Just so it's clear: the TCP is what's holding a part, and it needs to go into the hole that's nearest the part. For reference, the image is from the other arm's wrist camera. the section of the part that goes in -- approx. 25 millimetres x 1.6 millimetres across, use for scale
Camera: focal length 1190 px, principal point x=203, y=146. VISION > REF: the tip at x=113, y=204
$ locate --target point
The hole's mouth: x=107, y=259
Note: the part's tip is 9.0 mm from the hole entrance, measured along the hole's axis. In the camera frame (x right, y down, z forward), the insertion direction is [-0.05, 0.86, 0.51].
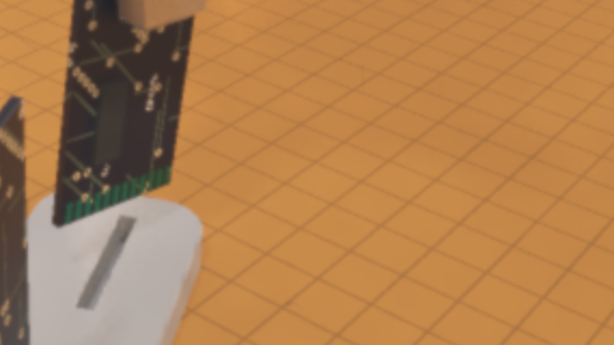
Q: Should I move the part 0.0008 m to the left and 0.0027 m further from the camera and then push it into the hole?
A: Not yet. That move goes the wrong way. Tilt the part's top 5.1° to the left and 3.1° nearer to the camera, pivoting on its tip. Twist it 30.8° anticlockwise, as seen from its top. Shift the part 0.0008 m to the left and 0.0027 m nearer to the camera. Then push it straight in.

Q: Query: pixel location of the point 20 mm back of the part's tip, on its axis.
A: x=126, y=92

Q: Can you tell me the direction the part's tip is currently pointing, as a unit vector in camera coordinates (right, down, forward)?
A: [-0.14, 0.88, 0.45]

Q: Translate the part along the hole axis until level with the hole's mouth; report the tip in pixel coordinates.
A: x=112, y=249
